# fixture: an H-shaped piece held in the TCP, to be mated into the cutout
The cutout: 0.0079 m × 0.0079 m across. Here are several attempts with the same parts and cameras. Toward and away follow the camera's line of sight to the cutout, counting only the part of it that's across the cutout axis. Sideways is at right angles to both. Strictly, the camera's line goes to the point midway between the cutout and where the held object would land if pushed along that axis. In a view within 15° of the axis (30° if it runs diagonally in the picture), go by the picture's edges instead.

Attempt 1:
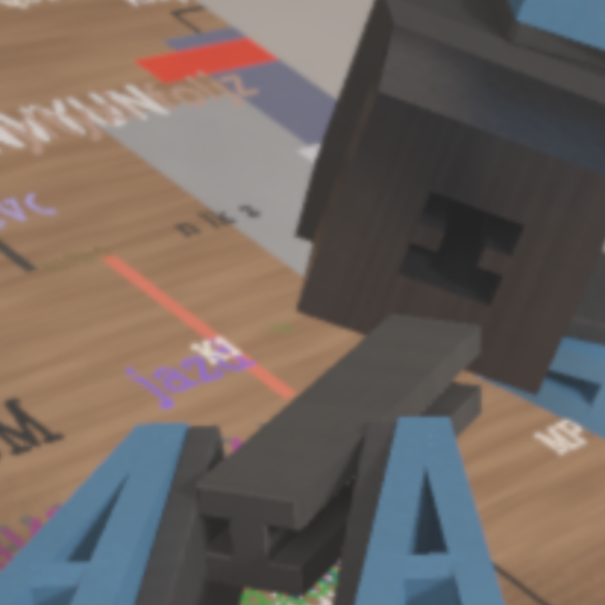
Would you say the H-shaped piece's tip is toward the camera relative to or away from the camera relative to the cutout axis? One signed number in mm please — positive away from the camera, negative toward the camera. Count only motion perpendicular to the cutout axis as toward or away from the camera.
+3
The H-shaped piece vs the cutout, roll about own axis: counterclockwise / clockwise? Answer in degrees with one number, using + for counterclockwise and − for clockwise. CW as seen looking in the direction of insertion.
+23
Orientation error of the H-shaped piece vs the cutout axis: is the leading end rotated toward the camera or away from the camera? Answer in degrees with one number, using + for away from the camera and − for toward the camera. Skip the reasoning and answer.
+5
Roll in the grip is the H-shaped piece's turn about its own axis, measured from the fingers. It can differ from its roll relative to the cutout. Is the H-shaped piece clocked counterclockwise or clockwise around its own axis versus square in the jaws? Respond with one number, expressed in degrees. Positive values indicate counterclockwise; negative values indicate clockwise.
-2
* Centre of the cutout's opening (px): (461, 249)
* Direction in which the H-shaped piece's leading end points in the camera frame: [0.30, -0.41, 0.86]

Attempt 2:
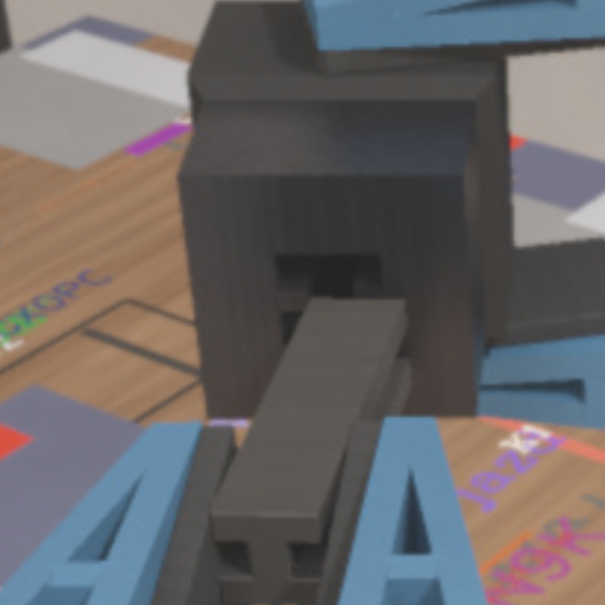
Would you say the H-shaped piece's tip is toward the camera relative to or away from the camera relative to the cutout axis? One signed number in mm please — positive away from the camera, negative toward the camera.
+2
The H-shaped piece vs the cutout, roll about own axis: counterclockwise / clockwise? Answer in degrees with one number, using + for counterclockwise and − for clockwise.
+1
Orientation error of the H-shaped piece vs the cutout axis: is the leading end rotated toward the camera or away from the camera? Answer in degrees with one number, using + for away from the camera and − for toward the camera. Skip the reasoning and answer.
+2
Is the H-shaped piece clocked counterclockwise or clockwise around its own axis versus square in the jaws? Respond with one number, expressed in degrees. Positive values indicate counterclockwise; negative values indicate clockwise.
0
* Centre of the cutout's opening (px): (331, 301)
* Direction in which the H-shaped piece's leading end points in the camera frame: [0.07, -0.50, 0.86]

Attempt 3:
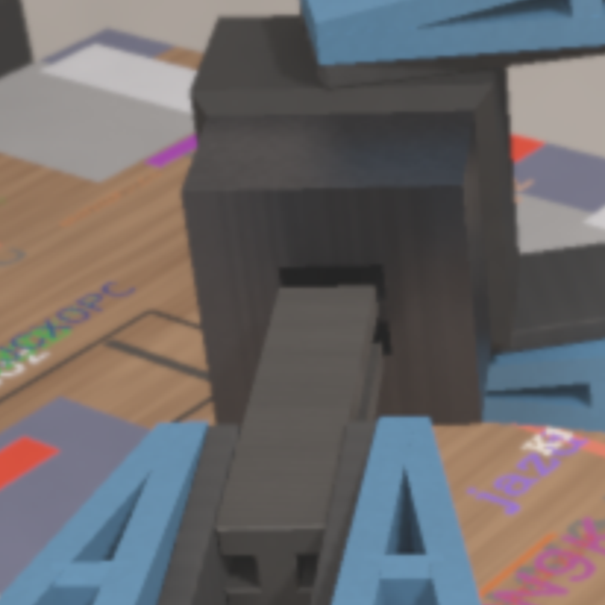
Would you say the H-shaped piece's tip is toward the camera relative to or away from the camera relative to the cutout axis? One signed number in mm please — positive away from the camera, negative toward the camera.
0
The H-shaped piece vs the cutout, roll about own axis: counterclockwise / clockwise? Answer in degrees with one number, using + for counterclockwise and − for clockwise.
0
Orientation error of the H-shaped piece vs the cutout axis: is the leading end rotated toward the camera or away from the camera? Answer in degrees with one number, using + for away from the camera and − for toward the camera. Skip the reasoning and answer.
0
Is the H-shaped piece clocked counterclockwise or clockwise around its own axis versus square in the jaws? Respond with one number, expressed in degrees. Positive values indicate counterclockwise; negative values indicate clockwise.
0
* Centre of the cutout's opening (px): (335, 311)
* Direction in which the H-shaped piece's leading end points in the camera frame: [-0.01, -0.55, 0.83]

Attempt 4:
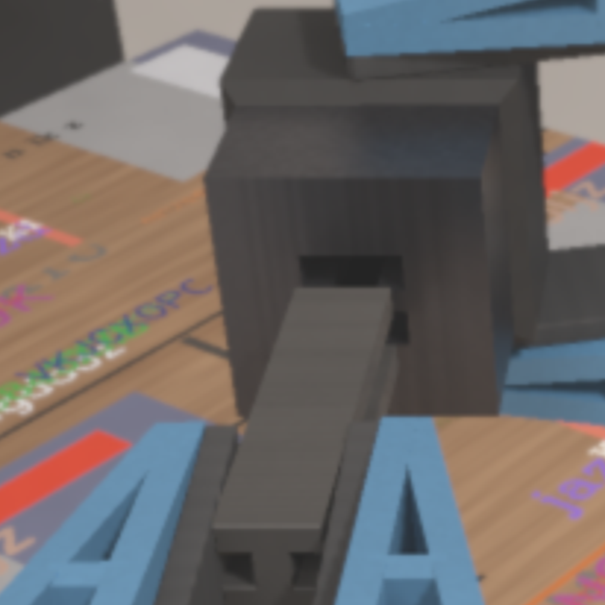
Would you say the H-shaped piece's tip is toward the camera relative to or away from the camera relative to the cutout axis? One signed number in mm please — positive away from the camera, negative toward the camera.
0
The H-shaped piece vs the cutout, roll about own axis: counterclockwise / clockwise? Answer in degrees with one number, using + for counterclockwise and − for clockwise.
0
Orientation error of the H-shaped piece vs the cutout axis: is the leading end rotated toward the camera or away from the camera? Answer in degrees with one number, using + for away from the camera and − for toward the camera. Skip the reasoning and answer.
0
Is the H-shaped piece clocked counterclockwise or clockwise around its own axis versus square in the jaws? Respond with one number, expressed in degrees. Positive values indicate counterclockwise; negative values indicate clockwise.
0
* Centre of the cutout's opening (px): (354, 300)
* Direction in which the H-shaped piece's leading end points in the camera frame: [0.04, -0.55, 0.84]

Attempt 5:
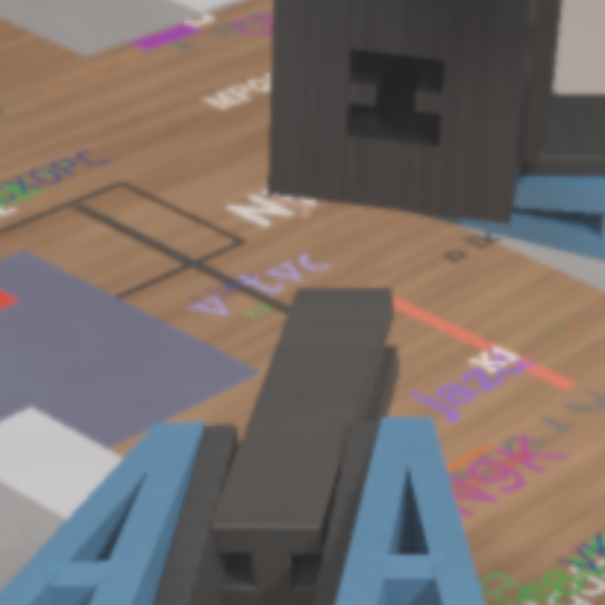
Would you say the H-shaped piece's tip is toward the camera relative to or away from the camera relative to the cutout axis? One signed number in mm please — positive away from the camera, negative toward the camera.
+6
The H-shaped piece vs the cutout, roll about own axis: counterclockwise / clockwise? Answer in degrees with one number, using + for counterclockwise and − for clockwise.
+8
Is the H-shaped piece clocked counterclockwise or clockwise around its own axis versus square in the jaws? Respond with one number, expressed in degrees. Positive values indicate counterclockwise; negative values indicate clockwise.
0
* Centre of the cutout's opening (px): (395, 98)
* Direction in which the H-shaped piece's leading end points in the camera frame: [0.04, -0.55, 0.84]

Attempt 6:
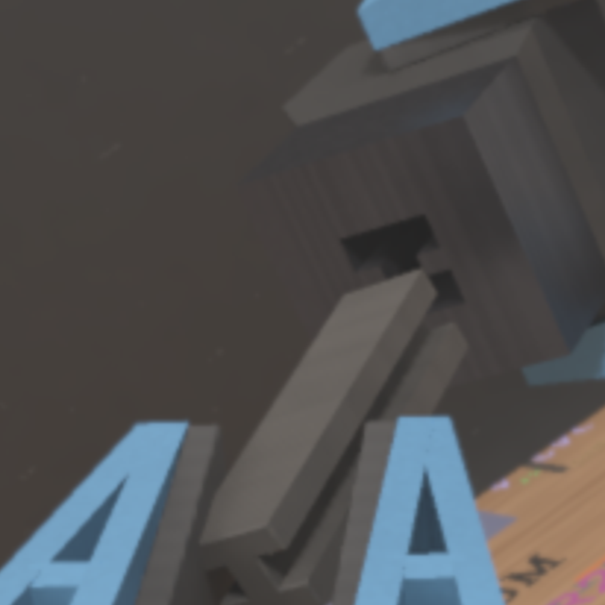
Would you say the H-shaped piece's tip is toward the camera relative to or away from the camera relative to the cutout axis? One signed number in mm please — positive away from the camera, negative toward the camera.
-3
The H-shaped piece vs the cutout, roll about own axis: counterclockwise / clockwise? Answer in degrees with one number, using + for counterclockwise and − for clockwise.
+3
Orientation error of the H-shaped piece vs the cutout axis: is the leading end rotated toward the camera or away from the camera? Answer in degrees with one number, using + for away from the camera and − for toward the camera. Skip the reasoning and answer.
-4
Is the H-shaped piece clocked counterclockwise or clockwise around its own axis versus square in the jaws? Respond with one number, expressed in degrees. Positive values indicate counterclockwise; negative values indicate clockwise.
+26
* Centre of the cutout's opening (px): (402, 271)
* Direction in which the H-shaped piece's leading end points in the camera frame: [0.23, -0.58, 0.78]

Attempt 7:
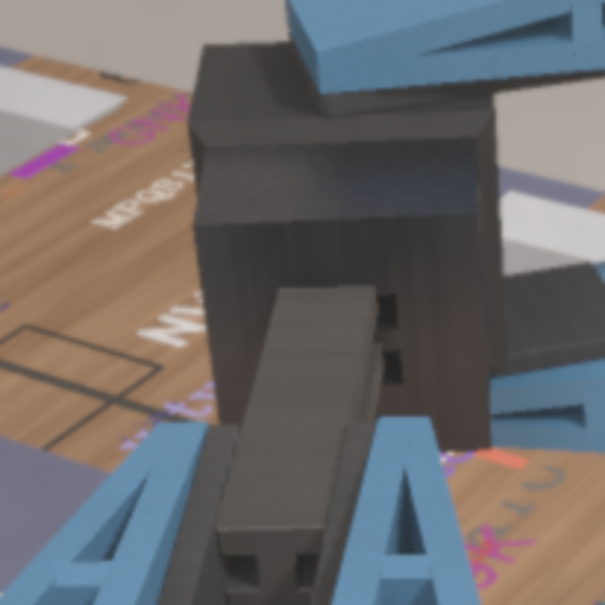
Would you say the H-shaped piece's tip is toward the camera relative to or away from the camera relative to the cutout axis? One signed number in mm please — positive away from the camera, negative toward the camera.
-1
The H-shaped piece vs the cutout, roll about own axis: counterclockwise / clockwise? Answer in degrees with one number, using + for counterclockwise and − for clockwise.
+1
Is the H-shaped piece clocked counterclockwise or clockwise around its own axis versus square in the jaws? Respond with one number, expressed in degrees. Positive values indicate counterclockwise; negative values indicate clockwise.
0
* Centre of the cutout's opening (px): (347, 342)
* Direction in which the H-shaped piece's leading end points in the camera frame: [-0.01, -0.55, 0.83]

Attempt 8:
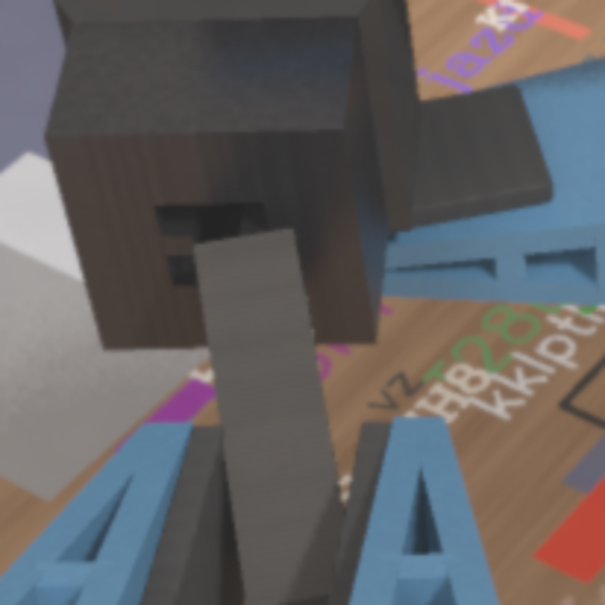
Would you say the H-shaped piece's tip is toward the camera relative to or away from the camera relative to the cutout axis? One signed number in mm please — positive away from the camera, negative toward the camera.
0
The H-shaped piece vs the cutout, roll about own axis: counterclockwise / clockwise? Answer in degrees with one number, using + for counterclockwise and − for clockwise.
0
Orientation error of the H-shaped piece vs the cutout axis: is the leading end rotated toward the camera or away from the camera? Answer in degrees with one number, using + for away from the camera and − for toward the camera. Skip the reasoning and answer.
-4
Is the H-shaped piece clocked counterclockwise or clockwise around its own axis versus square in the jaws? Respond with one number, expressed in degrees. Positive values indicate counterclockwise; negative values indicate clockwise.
-1
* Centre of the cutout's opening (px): (217, 245)
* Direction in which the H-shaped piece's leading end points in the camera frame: [-0.22, -0.80, 0.56]
